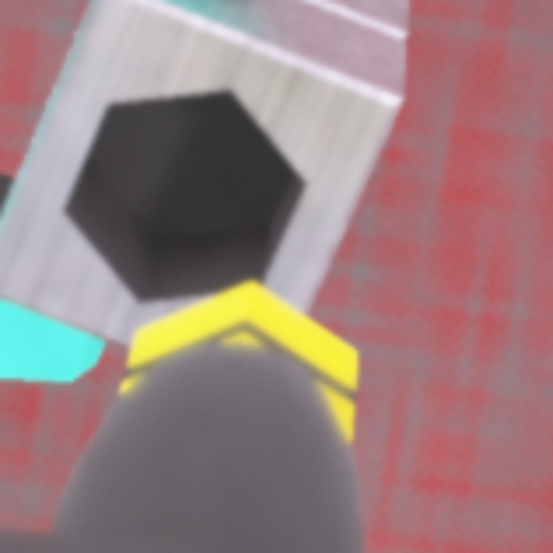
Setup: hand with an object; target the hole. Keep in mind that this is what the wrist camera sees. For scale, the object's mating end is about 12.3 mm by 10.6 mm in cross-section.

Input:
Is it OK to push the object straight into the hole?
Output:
No. Roll the object 17 degrees clockwise, as seen from its rear end. Shift the object 5.1 mm to the left and 1.5 mm away from the viewer. Then slide it straight in.
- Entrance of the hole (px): x=184, y=197
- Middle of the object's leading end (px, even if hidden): x=245, y=380
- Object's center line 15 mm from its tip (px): x=219, y=532
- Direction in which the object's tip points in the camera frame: [0.02, -0.22, 0.98]
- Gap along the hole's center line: 24.5 mm
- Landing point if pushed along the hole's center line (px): x=276, y=191
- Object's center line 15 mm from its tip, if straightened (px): x=219, y=532
